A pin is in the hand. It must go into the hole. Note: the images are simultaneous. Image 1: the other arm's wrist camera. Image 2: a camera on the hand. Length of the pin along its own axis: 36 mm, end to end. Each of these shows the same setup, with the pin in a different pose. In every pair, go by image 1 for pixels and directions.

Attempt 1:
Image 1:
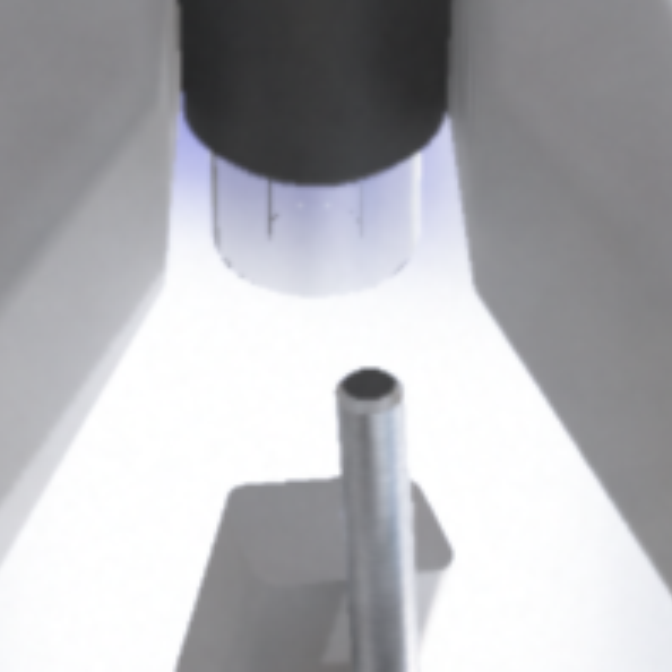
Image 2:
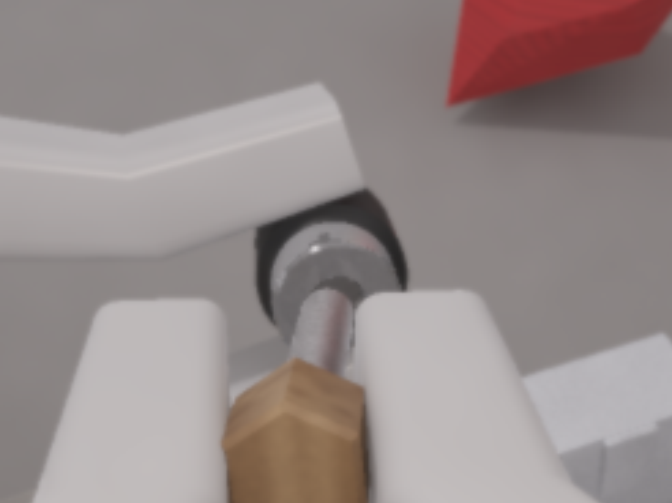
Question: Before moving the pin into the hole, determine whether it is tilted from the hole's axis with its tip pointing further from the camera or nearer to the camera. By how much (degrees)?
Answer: further, 6°
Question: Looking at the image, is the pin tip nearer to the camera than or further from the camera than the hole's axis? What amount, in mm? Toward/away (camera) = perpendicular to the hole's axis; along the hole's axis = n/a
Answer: nearer, 0.5 mm
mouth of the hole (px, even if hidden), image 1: x=315, y=234
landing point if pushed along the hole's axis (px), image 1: x=371, y=240

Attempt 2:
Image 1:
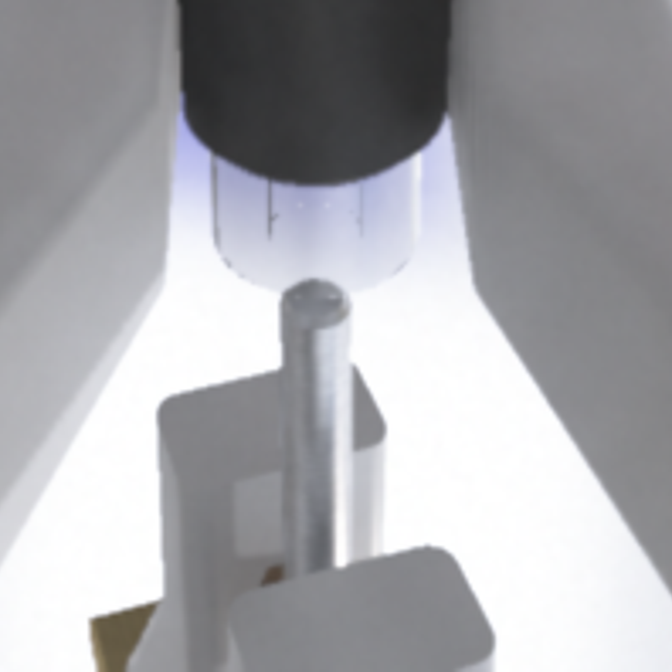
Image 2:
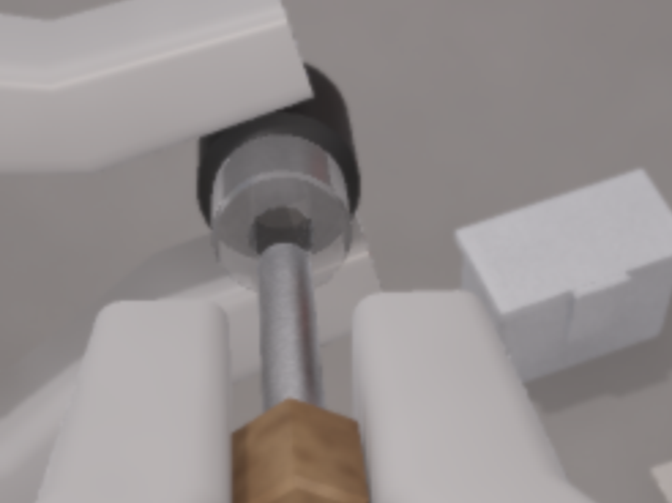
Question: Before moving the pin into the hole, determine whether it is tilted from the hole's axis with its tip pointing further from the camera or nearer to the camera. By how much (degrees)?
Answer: 0°
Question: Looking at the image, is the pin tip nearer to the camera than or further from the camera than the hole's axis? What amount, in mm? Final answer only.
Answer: 0.0 mm
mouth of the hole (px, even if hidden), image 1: x=315, y=234
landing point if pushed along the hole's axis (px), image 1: x=315, y=234
